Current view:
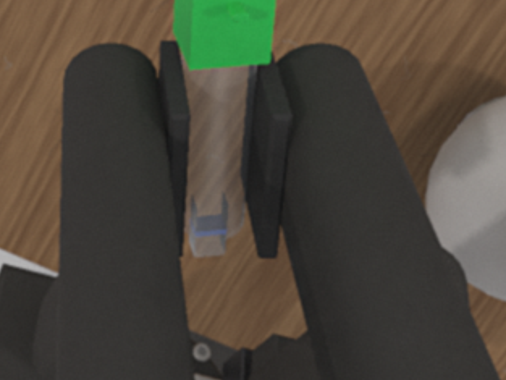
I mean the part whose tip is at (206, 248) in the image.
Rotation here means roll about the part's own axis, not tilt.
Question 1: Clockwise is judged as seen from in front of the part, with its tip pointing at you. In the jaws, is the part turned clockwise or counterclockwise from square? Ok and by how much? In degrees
9° clockwise
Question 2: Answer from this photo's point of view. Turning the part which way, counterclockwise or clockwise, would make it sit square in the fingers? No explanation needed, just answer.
clockwise
